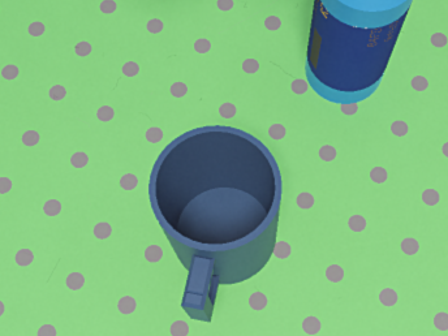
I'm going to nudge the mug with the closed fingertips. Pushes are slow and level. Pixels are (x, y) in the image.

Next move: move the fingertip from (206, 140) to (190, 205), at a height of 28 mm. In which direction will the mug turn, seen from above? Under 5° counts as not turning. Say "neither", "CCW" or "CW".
CCW

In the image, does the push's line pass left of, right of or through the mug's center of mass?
Left of it
